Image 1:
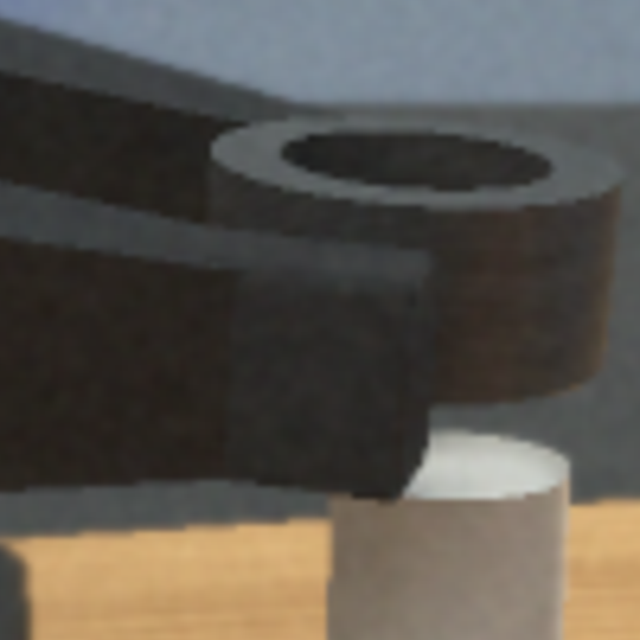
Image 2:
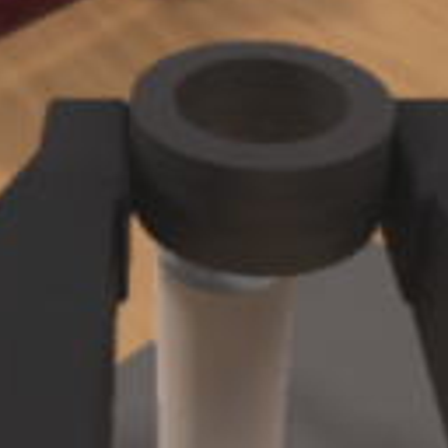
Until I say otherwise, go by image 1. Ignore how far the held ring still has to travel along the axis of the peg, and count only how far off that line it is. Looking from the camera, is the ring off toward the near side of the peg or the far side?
Near side
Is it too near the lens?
Yes
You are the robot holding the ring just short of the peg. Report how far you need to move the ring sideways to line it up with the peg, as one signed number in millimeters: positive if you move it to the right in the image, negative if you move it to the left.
+3.5 mm
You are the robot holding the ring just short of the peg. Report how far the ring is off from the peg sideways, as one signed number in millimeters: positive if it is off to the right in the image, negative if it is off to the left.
-3.5 mm
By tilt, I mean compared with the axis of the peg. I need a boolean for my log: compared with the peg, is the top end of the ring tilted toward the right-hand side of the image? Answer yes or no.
yes
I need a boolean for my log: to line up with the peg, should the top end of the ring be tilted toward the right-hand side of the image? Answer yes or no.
no
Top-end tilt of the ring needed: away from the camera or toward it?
The top end needs tilting 2° away from the camera.
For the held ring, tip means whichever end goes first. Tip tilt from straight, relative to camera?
2° away from the camera.
